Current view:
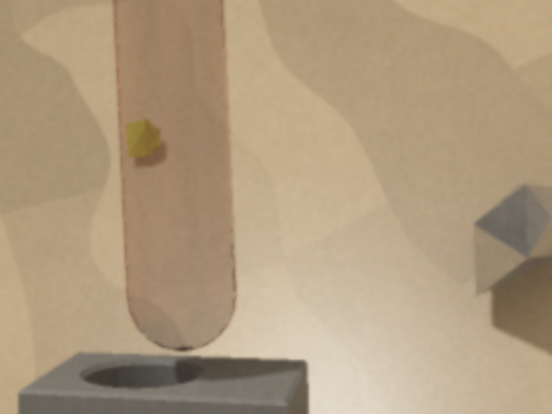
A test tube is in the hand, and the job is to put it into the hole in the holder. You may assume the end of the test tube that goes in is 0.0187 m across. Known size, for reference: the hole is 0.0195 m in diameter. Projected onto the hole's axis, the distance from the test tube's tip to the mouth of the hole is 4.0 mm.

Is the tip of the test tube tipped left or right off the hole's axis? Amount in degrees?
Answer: 1.1° right
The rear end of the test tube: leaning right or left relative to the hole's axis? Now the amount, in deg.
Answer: 1.1° left
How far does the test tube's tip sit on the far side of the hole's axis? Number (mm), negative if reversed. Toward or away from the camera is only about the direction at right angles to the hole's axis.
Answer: -1
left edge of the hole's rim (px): [84, 373]
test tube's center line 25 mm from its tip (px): [177, 201]
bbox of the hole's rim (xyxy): [84, 359, 199, 387]
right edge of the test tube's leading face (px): [194, 348]
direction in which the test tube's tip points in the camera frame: [0.05, 1.00, 0.02]
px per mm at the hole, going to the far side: 1.4
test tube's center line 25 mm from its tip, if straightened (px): [180, 201]
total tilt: 1.1°
